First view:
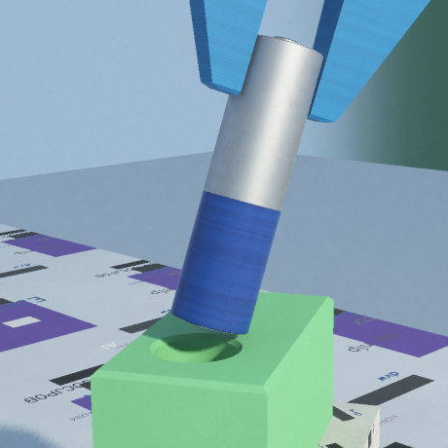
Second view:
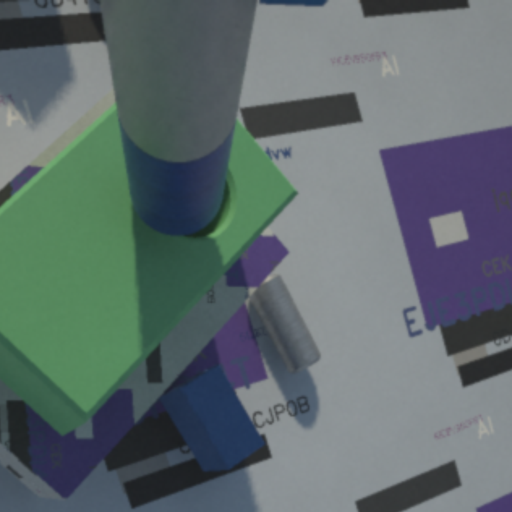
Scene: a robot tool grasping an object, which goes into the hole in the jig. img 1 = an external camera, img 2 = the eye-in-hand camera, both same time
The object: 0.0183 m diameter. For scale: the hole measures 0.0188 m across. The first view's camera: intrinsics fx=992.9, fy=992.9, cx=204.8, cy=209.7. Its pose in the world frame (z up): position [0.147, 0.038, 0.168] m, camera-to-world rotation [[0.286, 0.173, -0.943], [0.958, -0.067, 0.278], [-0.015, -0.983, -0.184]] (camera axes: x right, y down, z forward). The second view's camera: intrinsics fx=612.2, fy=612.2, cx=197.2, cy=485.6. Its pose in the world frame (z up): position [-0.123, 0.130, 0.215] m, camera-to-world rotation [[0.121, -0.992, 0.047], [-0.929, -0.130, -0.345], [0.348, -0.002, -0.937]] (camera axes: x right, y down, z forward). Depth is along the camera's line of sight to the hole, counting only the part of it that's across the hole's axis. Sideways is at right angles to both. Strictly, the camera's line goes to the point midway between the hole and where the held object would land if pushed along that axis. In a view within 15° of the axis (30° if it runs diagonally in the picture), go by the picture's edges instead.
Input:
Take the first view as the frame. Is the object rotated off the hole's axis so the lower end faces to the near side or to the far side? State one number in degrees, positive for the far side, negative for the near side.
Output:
-9

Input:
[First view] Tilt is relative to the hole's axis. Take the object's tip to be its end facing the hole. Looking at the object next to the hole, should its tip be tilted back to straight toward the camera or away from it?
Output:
Its tip should be tilted back away from the camera.

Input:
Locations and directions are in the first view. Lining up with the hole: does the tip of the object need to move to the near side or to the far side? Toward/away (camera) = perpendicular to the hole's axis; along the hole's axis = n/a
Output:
near side

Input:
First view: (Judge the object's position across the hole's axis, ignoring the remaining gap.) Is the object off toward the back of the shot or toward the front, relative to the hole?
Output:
Toward the back

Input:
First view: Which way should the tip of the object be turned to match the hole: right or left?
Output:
Right

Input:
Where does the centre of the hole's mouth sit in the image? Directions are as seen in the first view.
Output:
[195, 347]

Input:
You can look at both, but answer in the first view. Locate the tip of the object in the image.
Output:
[208, 323]

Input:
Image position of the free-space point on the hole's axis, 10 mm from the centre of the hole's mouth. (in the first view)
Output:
[195, 304]

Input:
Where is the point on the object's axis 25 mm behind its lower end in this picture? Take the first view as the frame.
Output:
[237, 217]

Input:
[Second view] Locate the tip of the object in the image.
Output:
[176, 189]

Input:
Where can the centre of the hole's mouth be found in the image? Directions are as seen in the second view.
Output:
[190, 189]

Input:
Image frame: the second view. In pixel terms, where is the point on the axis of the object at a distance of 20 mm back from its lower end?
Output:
[177, 133]

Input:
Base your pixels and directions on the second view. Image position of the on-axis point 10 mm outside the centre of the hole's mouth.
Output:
[208, 165]

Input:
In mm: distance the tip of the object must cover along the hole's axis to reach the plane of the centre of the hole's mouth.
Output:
4.2 mm

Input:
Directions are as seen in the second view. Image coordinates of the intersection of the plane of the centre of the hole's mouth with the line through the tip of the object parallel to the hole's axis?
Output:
[170, 199]

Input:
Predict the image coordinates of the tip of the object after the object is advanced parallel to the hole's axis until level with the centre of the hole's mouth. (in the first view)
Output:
[209, 341]
